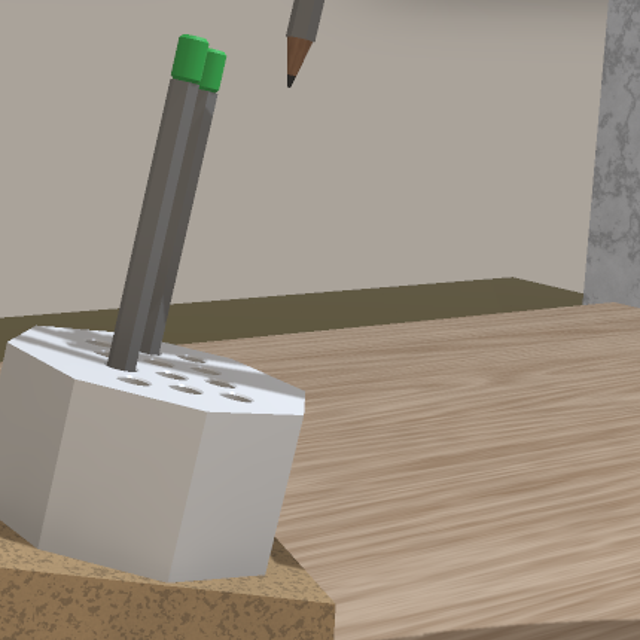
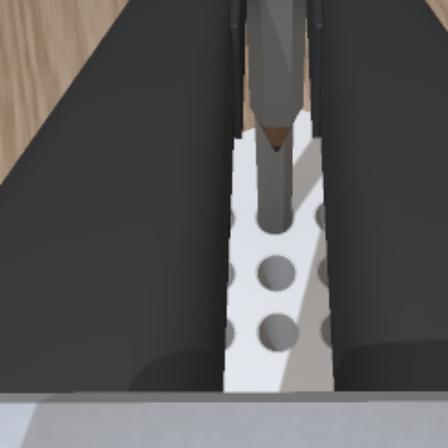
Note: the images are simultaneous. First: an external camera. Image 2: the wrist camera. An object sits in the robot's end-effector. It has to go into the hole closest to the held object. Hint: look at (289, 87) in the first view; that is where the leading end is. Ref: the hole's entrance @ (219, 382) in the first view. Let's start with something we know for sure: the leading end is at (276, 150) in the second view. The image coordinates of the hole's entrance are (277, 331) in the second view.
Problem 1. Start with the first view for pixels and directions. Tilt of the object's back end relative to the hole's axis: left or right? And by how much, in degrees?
0 degrees
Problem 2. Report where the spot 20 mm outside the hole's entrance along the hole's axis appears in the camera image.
(235, 314)
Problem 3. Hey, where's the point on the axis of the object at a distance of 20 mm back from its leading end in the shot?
(305, 14)
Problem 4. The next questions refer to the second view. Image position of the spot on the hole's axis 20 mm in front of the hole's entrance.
(277, 298)
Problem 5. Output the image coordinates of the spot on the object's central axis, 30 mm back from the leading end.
(276, 44)
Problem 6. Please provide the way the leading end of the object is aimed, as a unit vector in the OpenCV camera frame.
[0.01, 0.59, 0.81]
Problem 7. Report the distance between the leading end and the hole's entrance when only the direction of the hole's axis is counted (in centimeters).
8.4 cm
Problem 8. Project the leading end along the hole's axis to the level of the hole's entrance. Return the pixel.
(277, 331)
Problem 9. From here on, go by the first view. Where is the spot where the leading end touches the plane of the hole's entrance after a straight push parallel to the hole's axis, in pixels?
(220, 382)
